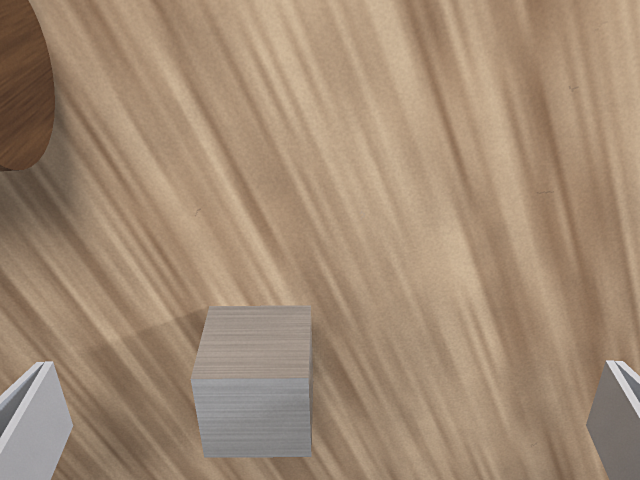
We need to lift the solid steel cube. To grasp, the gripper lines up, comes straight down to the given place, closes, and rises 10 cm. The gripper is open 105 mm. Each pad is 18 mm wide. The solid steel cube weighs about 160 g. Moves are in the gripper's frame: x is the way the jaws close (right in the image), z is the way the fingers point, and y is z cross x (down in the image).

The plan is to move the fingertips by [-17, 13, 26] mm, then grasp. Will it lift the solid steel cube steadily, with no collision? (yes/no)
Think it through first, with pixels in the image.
Open fingertips: [42, 355] and [473, 354]
Their height above the table: 18 mm
Way in: clear.
The fingers overlap it by 9 mm from their tips.
Width at the pads: 26 mm
Once gripped, the pads press on it head-on.
Weight: about 160 g
Center of mass: [258, 379], 10 mm horizontally from the middle of where it's gripped
The pads can hold that.
Answer: yes

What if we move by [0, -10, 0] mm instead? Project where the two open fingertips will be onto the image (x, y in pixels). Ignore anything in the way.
[51, 357] and [607, 356]

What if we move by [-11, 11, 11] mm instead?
[45, 392] and [517, 391]
